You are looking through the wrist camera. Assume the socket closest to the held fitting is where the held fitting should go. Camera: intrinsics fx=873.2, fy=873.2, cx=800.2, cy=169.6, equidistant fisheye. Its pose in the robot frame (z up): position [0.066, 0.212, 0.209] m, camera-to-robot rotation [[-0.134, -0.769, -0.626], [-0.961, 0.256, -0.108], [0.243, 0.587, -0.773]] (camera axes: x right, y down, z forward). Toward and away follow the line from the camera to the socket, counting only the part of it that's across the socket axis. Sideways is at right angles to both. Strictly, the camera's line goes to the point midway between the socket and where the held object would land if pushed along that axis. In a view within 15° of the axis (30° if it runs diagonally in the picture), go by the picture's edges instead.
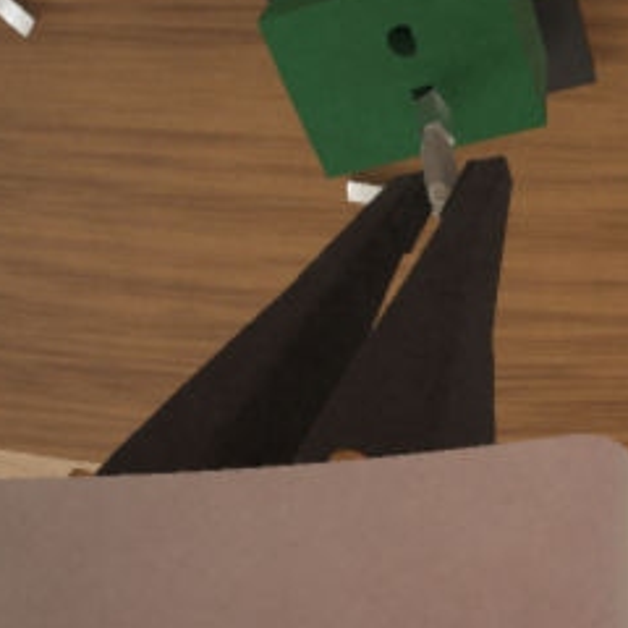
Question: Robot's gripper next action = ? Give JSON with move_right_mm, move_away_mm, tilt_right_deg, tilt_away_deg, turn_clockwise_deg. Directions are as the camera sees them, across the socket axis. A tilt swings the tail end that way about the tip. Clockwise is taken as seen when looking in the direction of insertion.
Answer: {"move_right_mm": -1.8, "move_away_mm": 0.8, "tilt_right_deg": -9, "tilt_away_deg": 5, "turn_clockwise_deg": 16}
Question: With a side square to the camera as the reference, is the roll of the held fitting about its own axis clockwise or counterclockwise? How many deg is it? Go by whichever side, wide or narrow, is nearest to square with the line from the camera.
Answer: counterclockwise, 28.8°
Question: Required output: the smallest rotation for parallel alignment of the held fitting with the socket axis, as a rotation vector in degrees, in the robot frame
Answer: [-10, 0, 0]
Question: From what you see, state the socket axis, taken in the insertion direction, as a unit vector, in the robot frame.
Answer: [0.00, 0.00, -1.00]
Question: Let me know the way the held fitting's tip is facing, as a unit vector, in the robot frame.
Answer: [0.00, 0.17, -0.99]
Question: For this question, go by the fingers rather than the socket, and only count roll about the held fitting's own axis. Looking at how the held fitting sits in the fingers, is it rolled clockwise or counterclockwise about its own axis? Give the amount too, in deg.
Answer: counterclockwise, 16.2°
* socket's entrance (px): (426,100)
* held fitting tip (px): (433,105)
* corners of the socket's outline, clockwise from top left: (410,89), (432,84), (441,110), (420,115)
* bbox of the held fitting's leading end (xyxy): [415, 88, 450, 122]
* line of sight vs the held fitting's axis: 28.7°
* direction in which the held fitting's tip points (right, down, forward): [-0.40, -0.54, 0.74]
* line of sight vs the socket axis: 32.1°
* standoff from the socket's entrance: 2.9 mm
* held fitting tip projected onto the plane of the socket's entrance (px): (434,98)
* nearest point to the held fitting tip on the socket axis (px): (424,106)
